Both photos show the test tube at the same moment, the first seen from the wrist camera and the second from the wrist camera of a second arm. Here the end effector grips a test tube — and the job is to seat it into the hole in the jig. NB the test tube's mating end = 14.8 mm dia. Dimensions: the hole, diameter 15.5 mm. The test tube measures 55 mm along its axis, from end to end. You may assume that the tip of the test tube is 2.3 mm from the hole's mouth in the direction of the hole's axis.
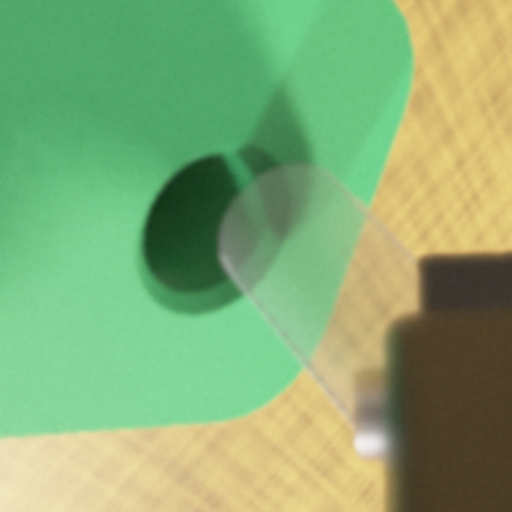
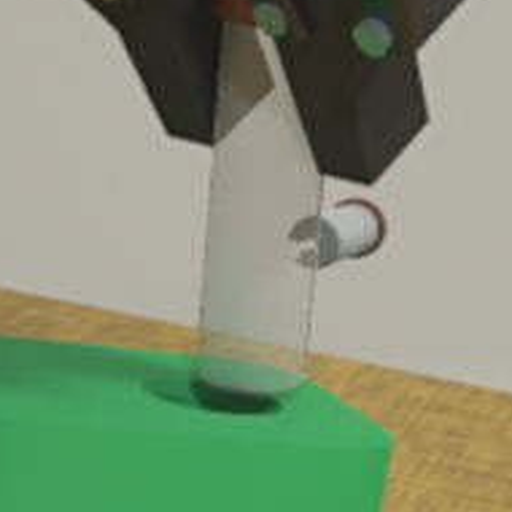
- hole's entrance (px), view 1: (217,232)
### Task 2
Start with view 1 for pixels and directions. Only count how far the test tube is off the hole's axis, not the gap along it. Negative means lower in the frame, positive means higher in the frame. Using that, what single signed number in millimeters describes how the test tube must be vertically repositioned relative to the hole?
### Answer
-4.4 mm
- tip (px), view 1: (280,223)
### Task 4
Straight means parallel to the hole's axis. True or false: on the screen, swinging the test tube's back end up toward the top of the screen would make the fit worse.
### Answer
False
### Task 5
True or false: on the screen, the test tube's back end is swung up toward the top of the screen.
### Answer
False
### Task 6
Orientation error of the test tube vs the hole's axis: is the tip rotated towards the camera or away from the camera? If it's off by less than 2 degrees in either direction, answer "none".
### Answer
away
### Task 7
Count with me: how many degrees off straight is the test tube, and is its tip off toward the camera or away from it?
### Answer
5 degrees, away from the camera.
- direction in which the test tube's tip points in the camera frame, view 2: [-0.10, 0.98, 0.19]
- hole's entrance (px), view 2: (211,396)
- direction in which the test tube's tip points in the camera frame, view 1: [-0.54, -0.59, 0.60]
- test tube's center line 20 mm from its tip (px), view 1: (379,333)
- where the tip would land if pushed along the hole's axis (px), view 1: (267,214)
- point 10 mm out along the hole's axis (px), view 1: (277,274)
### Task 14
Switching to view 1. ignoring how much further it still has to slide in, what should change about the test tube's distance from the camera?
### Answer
make it closer
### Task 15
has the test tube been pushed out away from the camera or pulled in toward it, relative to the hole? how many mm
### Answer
pushed out away from the camera, 4.5 mm
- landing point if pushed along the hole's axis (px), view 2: (246,395)
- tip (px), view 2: (249,378)
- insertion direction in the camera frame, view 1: [-0.69, -0.49, 0.54]
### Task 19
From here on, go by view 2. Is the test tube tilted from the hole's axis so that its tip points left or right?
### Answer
right
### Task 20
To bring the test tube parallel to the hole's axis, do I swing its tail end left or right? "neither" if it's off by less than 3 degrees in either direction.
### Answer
right
